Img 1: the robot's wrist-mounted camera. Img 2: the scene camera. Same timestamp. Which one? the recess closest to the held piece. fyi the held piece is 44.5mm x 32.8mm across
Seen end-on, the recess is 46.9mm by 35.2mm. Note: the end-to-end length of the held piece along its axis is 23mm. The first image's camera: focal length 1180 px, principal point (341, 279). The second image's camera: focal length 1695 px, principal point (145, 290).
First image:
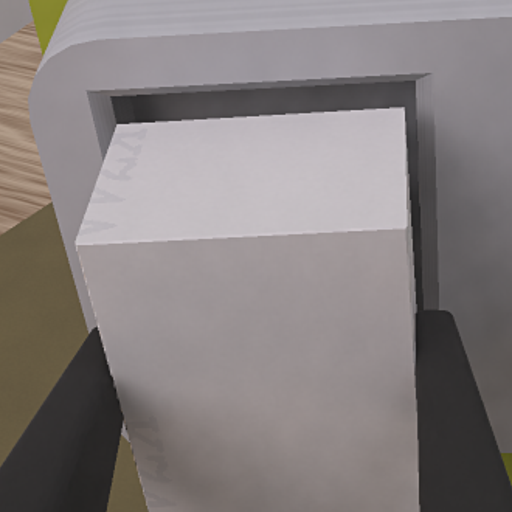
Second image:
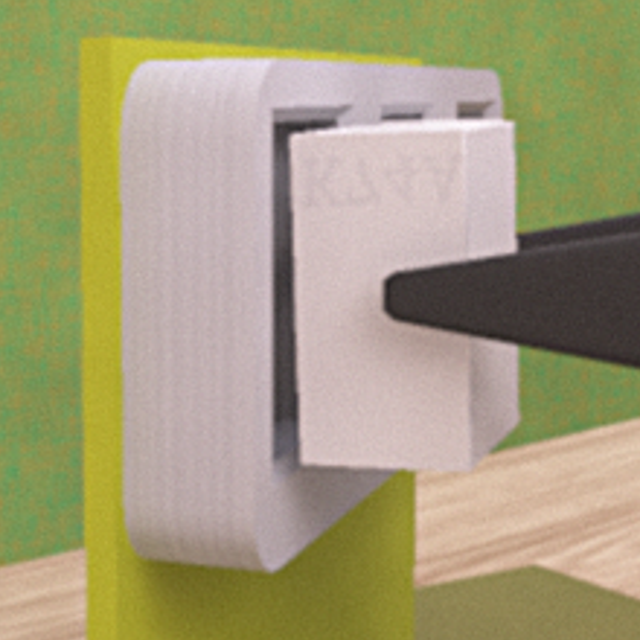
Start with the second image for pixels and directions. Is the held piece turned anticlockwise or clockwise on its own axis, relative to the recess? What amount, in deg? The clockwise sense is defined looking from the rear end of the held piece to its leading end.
1° anticlockwise
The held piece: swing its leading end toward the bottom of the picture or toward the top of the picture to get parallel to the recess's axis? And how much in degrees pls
2° up
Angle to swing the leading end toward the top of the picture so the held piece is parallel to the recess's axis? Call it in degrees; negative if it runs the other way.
2
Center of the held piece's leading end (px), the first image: (282, 271)
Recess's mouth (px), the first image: (281, 259)
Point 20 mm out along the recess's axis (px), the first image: (271, 369)
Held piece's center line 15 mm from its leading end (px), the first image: (273, 350)
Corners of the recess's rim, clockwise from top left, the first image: (107, 105), (416, 89), (426, 387), (173, 396)
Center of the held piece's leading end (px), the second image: (330, 286)
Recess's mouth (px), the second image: (315, 284)
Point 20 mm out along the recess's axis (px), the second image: (453, 290)
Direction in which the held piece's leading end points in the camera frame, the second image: [-0.92, -0.01, 0.39]
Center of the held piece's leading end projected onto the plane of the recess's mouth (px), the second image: (315, 286)
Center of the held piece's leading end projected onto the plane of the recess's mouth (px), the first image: (283, 260)
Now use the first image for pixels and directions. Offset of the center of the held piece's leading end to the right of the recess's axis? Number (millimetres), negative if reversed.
0.2
